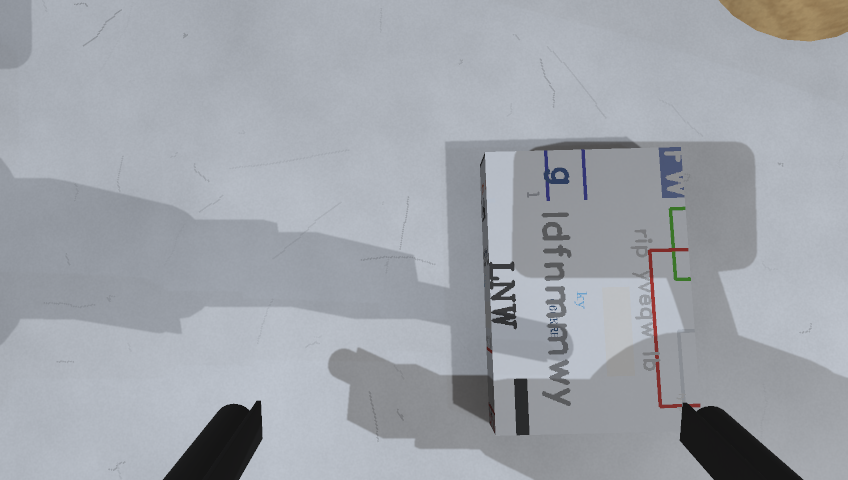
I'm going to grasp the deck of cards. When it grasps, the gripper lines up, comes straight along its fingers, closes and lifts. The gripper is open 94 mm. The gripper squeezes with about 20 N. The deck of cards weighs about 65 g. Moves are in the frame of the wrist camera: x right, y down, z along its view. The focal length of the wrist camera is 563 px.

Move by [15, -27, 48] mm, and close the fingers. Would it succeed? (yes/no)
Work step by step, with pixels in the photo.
Open fingertips: [355, 282] and [658, 283]
Their height above the table: 7 mm
Way in: a finger hits the deck of cards at [673, 306].
Answer: no

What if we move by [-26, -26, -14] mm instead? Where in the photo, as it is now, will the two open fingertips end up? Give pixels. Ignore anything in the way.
[113, 310] and [582, 312]

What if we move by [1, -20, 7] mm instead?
[273, 325] and [670, 326]

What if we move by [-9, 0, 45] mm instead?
[275, 372] and [584, 373]

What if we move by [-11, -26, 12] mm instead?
[232, 298] and [613, 299]

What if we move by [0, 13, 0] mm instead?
[262, 475] and [680, 478]
